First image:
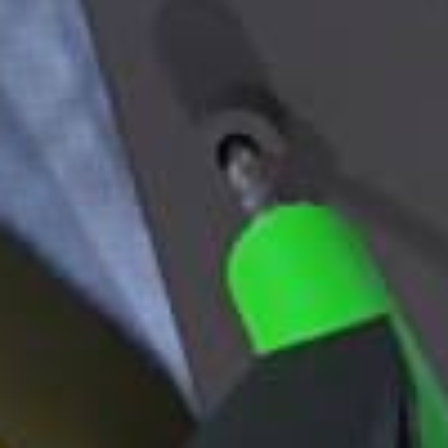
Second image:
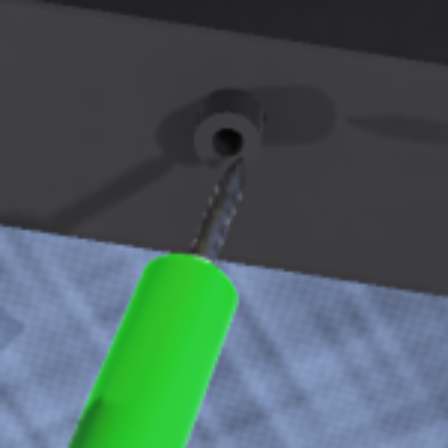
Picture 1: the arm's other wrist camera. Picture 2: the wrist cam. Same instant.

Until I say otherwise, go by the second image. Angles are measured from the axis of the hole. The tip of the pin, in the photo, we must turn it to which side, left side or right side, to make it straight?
left
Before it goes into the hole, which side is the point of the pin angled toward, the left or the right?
It's angled toward the right.
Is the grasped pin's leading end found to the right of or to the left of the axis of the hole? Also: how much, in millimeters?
1.4 mm right
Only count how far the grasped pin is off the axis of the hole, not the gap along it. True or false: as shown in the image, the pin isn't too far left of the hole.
True
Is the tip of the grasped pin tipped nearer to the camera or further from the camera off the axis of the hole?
nearer
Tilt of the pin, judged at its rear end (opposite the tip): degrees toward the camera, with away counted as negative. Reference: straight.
-15°
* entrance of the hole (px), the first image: (238, 154)
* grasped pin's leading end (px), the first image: (234, 142)
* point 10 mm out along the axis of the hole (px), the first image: (223, 215)
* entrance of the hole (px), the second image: (227, 142)
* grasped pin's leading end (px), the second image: (241, 157)
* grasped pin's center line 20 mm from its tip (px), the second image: (173, 329)
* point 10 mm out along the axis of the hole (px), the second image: (220, 200)
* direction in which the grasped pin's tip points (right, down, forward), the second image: [0.29, -0.61, 0.73]
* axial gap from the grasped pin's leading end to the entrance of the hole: 1.7 mm
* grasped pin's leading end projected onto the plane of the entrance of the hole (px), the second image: (242, 147)
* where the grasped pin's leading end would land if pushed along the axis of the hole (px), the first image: (237, 132)
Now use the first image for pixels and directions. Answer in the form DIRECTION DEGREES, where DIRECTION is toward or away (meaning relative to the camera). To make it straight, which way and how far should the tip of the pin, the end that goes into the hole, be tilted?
away 2
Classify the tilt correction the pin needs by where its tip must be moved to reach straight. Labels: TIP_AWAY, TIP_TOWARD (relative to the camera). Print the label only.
TIP_AWAY
